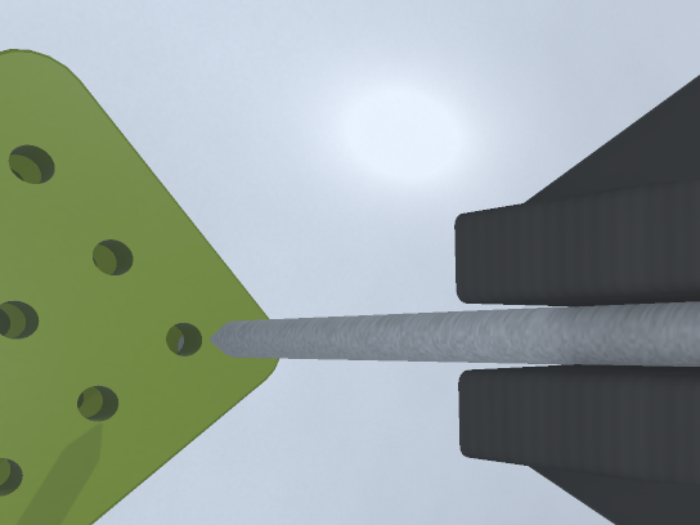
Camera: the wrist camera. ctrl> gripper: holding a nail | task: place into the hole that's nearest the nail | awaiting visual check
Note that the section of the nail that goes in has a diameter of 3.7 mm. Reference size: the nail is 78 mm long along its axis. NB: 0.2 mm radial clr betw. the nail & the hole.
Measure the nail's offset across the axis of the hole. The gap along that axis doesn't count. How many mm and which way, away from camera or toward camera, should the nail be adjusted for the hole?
2.6 mm away from the camera.
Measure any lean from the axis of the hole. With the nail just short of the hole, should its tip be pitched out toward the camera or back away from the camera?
Back away from the camera
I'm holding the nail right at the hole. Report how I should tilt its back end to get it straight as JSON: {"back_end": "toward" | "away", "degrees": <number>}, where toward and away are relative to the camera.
{"back_end": "toward", "degrees": 3.2}
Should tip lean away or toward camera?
away
